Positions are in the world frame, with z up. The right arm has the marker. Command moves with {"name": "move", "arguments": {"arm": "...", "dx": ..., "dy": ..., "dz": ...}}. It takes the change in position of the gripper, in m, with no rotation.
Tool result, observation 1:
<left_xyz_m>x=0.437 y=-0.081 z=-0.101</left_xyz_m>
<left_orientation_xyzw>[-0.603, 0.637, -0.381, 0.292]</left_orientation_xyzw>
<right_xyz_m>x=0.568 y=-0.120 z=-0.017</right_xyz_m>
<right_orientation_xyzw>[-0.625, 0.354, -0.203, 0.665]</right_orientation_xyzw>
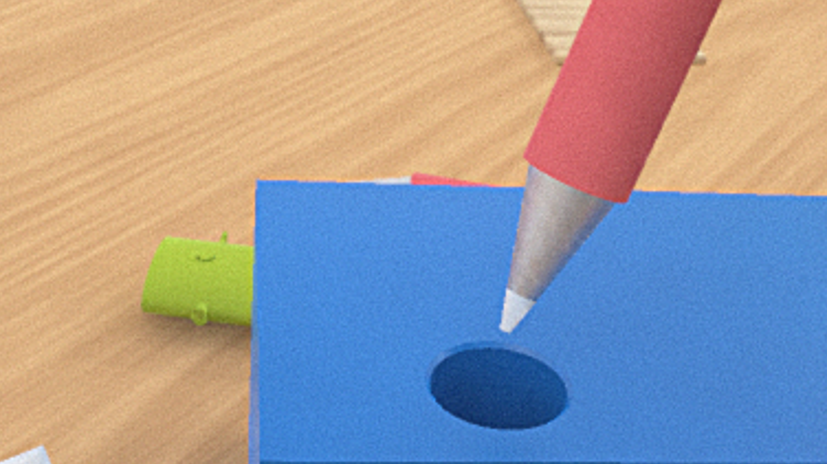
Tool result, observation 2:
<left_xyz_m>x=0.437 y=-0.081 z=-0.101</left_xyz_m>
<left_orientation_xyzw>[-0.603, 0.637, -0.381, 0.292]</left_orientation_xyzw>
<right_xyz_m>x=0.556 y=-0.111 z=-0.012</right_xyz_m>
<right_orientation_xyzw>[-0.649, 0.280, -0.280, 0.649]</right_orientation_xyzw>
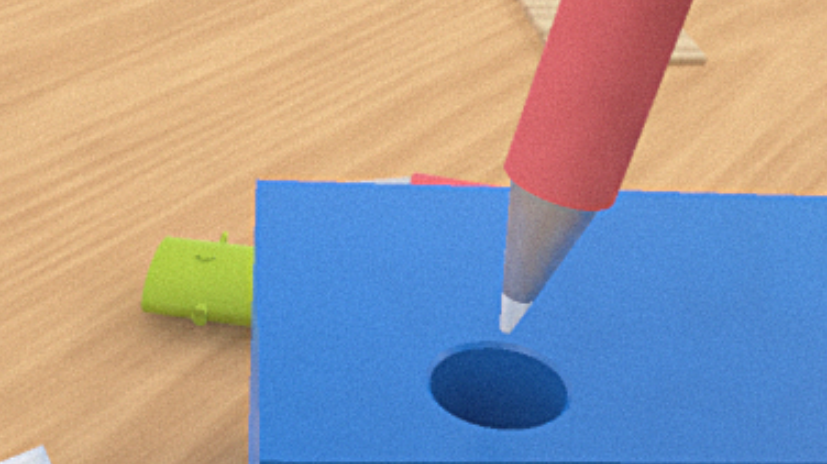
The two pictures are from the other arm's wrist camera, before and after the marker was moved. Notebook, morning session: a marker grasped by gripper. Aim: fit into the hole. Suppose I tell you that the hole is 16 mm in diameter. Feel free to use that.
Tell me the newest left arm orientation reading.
[-0.603, 0.637, -0.381, 0.292]
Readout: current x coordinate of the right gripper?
0.556 m
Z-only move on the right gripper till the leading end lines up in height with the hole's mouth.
{"name": "move", "arguments": {"arm": "right", "dx": 0.000, "dy": 0.000, "dz": -0.008}}
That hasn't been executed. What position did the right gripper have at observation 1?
x=0.568 y=-0.120 z=-0.017
